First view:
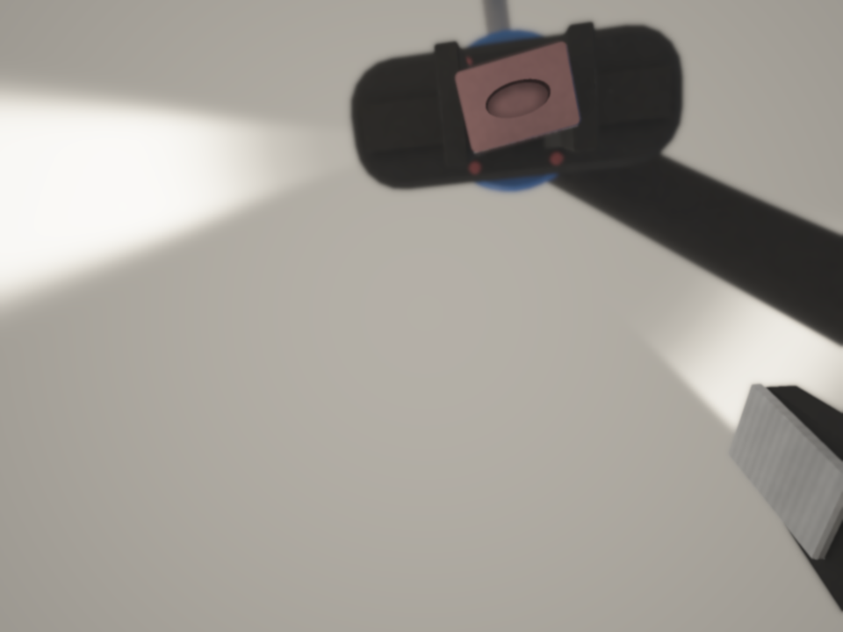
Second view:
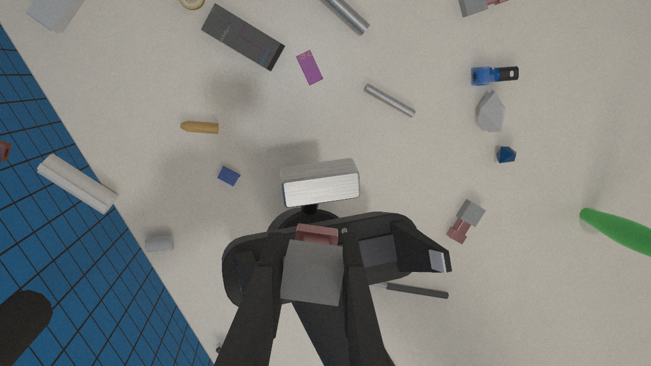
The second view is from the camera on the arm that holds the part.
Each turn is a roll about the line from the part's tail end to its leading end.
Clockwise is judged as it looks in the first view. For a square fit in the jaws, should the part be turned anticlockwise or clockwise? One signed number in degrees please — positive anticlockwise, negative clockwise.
-8.2
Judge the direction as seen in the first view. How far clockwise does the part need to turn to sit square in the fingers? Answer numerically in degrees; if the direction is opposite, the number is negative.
8.2
